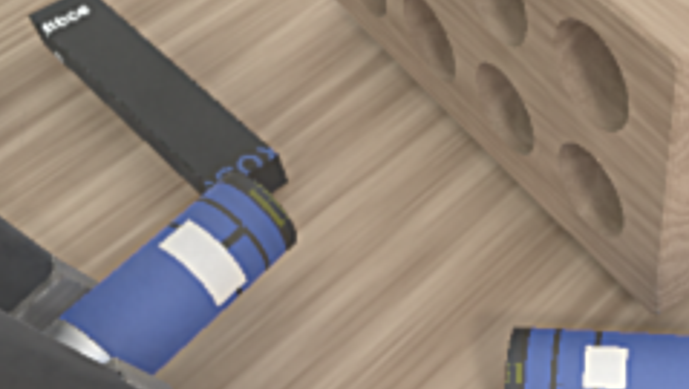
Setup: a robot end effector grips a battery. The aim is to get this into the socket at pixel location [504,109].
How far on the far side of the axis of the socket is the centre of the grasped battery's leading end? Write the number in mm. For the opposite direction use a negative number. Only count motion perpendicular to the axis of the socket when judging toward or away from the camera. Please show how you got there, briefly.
Tip at (262, 208), socket at (504, 109)
Gap along the axis ≈ 57.1 mm
Pushed straight in, it lands at (471, 98)
Its miss has a component of 23.8 px further from the camera
Scale that way ≈ 1.57 px/mm
Offset = 23.8 / 1.57 = 15.2 mm
=> 15.2
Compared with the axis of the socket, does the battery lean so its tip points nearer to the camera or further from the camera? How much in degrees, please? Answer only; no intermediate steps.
further, 12 degrees
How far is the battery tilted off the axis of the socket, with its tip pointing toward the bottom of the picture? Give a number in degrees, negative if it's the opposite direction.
-13
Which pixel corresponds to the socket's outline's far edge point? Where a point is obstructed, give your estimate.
(488, 118)
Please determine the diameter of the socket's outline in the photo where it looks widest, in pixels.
102 px
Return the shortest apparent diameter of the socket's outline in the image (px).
38 px
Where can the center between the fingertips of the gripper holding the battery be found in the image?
(115, 369)
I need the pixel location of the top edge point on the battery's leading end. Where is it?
(229, 172)
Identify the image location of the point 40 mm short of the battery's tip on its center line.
(126, 329)
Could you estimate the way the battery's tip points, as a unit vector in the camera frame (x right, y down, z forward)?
[0.57, -0.69, 0.45]
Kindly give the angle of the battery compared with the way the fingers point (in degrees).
71 degrees
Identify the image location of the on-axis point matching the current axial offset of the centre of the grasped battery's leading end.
(286, 227)
